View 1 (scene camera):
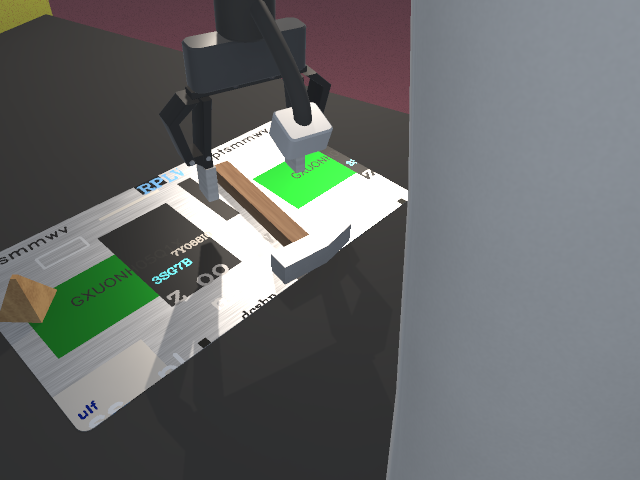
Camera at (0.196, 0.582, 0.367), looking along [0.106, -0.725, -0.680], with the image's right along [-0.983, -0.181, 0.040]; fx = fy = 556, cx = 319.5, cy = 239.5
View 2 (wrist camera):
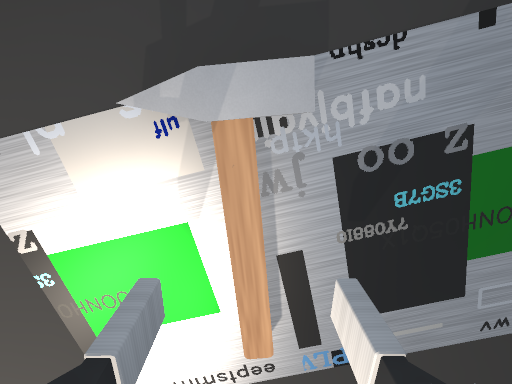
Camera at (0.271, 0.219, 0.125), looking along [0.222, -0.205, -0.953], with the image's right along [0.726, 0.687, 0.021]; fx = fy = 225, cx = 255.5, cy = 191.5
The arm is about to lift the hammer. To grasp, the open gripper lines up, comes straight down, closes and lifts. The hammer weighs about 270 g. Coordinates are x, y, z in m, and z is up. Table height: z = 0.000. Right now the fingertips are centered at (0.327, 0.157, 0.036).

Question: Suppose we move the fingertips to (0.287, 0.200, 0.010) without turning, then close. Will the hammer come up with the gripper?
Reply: Yes.
